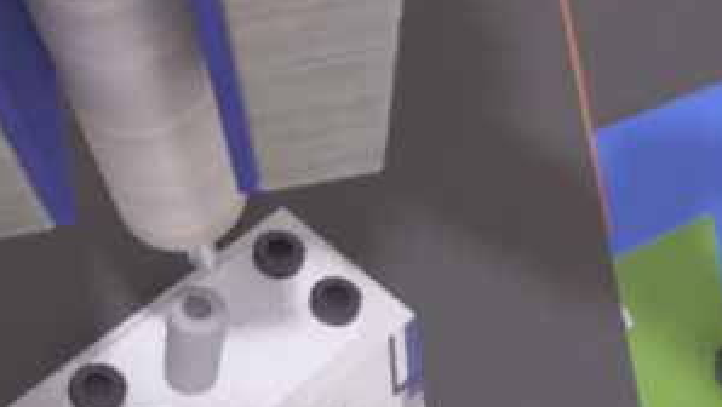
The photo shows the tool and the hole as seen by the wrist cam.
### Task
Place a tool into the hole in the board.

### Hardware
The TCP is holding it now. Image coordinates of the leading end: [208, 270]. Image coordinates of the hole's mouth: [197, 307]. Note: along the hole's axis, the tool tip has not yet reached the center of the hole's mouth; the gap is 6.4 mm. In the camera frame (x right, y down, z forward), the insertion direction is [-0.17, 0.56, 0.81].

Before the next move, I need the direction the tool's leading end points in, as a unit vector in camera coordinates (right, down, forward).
[0.00, 0.33, 0.95]
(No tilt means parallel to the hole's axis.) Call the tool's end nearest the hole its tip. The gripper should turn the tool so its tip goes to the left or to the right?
So the tip goes to the left.
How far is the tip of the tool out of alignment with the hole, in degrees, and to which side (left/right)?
10 degrees, right
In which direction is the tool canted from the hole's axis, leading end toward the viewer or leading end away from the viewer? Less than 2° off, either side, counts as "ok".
away
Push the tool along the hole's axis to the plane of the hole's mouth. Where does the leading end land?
[203, 311]
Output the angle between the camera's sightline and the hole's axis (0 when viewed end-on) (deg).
36°
